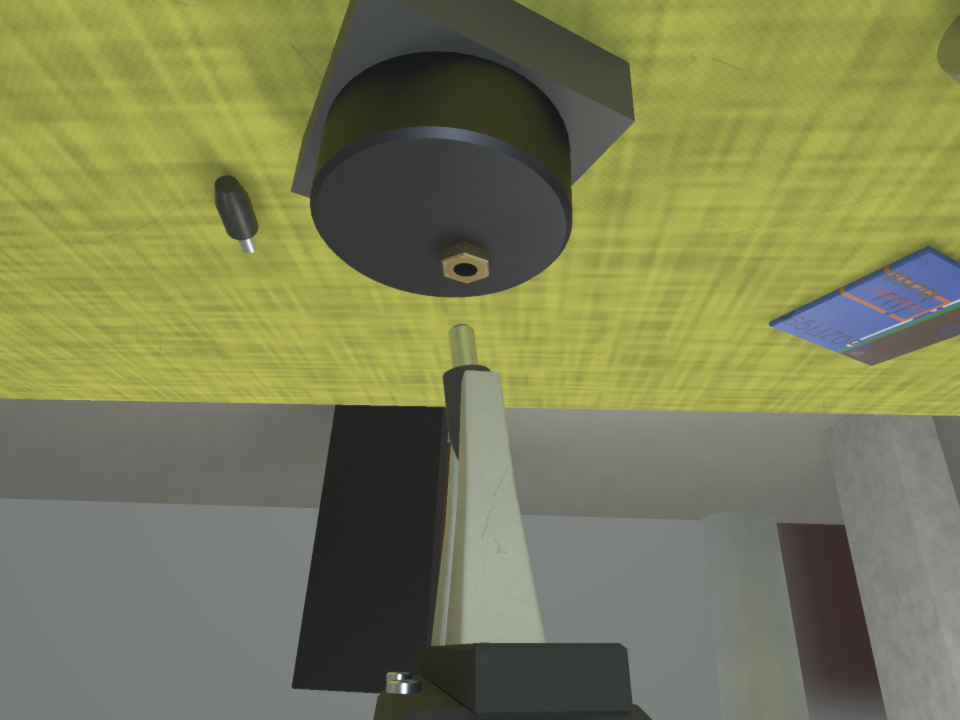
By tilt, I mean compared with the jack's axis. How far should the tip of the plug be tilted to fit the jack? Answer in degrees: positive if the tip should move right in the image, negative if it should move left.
+10°

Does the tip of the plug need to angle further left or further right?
Further right

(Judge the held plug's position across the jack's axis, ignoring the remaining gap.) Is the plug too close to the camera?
Yes.
